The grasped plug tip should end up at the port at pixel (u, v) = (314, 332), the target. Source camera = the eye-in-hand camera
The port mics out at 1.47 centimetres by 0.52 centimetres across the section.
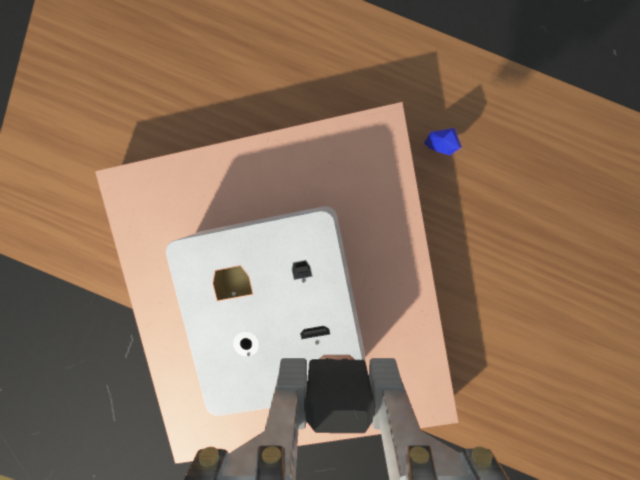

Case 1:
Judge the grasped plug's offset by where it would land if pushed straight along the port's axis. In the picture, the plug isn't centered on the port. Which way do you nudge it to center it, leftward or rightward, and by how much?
Leftward, 11 mm
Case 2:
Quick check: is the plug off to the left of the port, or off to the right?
It's off to the right.
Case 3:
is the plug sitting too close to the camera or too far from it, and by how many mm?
too close to the camera, 6 mm
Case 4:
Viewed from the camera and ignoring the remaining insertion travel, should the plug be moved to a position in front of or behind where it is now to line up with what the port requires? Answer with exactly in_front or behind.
behind
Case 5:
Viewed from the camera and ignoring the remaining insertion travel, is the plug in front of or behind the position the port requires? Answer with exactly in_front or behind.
in_front
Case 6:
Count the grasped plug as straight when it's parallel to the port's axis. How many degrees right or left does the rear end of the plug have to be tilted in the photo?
4° left.
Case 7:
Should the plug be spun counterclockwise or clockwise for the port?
Counterclockwise
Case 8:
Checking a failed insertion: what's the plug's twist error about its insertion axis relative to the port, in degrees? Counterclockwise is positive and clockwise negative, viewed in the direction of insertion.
-12°
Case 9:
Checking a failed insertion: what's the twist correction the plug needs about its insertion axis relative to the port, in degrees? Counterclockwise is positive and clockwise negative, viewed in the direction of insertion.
12°
